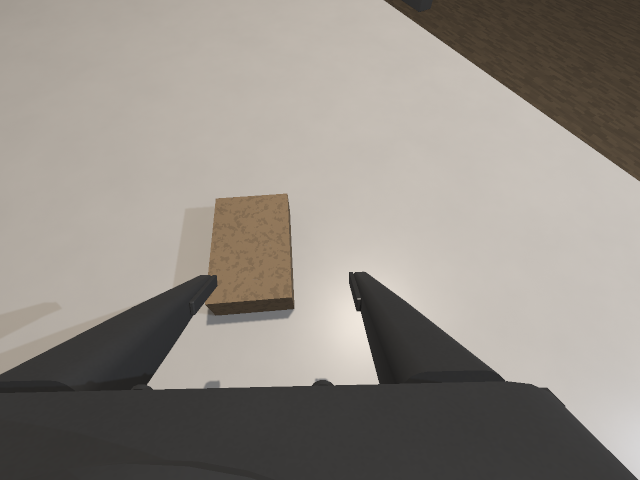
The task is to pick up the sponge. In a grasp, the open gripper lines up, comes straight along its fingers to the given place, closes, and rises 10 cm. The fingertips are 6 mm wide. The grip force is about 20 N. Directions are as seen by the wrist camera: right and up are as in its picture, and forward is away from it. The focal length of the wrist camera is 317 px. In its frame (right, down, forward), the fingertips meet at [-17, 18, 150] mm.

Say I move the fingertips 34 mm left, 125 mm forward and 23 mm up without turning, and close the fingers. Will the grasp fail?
Yes

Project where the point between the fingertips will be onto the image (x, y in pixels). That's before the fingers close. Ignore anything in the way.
[261, 234]

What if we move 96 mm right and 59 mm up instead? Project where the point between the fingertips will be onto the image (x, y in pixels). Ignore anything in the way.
[486, 153]

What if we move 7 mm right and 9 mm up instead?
[297, 259]

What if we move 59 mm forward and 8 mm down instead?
[293, 280]
